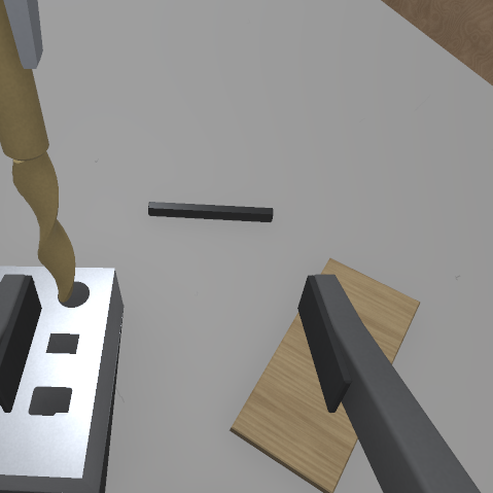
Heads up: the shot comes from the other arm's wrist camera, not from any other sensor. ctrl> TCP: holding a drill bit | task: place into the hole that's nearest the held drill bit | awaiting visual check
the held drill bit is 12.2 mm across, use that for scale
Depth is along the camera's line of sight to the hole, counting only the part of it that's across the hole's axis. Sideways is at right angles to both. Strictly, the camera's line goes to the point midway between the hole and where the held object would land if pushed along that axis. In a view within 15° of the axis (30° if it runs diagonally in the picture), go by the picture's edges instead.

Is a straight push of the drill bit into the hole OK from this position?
Not yet. Tilt the drill bit's tail end 4.5° left and 3.4° towards the camera, pivoting on its leading end. Move the drill bit 2.1 mm right and 1.1 mm away from the camera. Then slide it straight in.
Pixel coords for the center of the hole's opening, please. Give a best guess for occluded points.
[73, 294]
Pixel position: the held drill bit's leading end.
[65, 289]
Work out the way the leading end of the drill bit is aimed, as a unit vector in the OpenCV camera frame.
[-0.01, 0.64, 0.77]
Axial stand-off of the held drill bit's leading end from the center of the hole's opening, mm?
5.9 mm
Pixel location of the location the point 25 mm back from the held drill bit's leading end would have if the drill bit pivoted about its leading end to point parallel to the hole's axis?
[47, 246]
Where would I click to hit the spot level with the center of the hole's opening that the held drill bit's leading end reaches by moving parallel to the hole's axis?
[69, 298]
